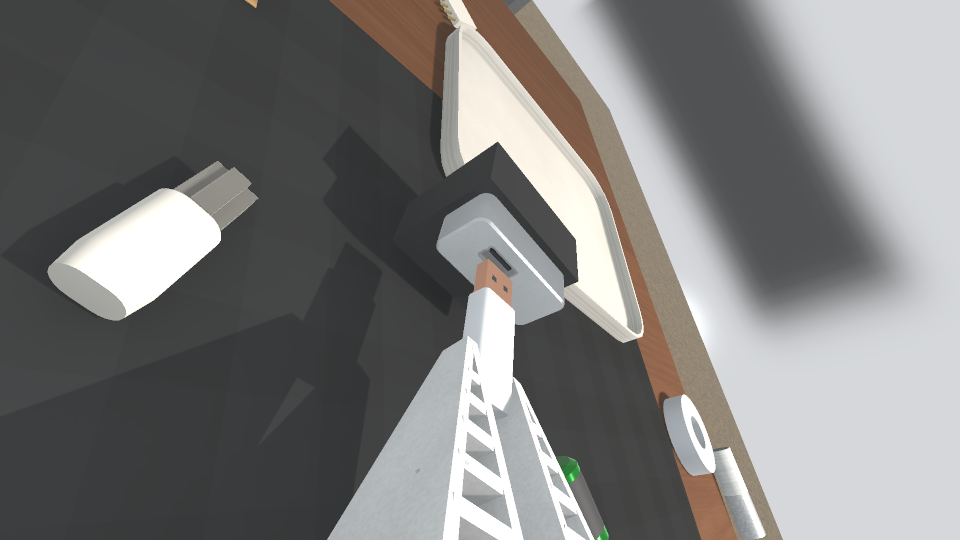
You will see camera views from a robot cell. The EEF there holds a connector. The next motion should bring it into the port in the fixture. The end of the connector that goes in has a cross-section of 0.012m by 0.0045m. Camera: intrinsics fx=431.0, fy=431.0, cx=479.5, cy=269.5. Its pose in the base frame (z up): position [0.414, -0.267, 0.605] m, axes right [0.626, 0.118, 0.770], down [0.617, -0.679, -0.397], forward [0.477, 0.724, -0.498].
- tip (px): (495, 273)
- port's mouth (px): (498, 263)
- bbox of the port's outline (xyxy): [479, 247, 516, 279]
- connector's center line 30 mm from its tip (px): (487, 357)
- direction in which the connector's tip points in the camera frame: [0.09, -0.71, 0.70]
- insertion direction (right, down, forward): [0.12, -0.67, 0.73]
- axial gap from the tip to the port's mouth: 5 mm
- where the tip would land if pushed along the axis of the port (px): (496, 261)
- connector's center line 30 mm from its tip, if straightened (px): (483, 354)
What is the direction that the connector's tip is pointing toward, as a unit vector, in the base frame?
[-0.05, 1.00, 0.00]
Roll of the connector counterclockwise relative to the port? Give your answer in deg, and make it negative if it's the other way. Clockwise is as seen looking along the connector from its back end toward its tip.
0
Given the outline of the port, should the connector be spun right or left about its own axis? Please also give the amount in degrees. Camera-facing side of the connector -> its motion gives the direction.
0 deg
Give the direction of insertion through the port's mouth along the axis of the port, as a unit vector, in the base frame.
[0.01, 1.00, 0.00]
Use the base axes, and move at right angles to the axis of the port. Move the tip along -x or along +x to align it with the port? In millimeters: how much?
+x, 1 mm
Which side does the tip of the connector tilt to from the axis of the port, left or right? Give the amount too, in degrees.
left, 2 deg
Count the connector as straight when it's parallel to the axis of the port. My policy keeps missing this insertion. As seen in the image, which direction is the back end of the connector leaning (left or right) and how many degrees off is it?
Right, 2 degrees
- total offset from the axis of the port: 1 mm
